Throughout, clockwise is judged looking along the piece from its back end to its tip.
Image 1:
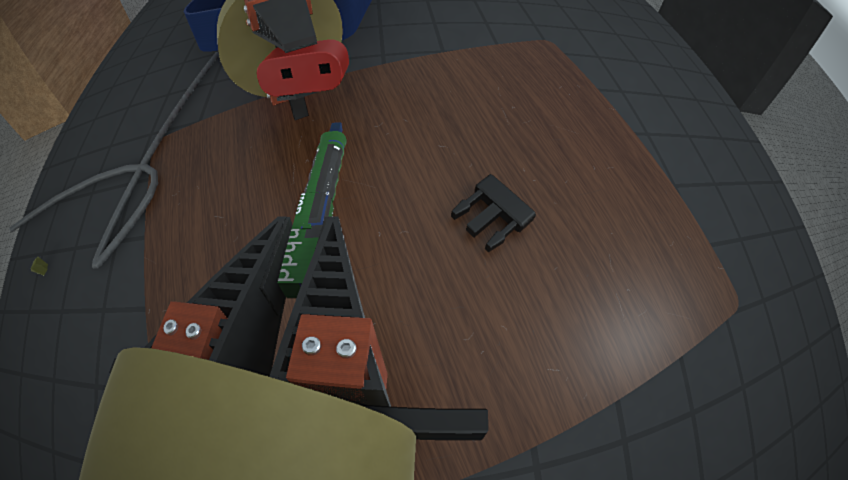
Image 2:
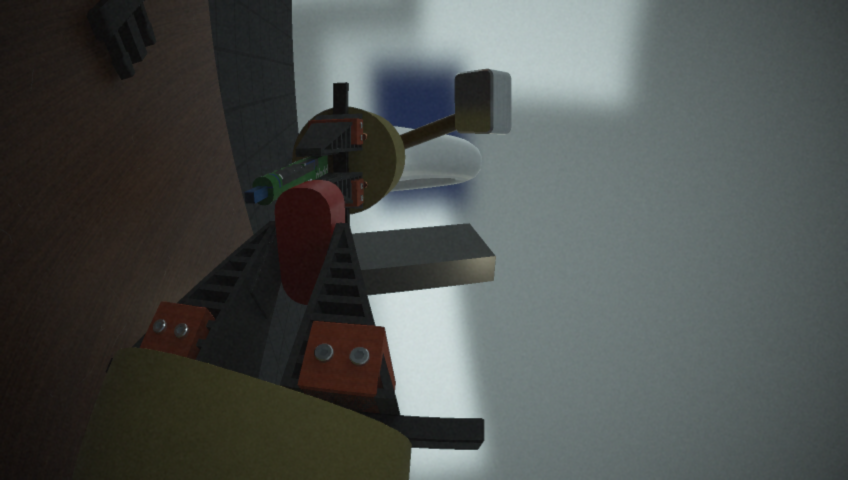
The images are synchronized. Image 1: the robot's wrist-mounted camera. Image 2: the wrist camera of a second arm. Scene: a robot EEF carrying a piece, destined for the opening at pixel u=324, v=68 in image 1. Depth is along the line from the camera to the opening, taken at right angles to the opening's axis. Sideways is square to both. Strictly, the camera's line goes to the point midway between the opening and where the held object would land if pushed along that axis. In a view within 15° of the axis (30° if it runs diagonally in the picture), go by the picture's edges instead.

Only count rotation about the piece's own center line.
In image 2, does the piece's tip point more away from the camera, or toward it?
Toward
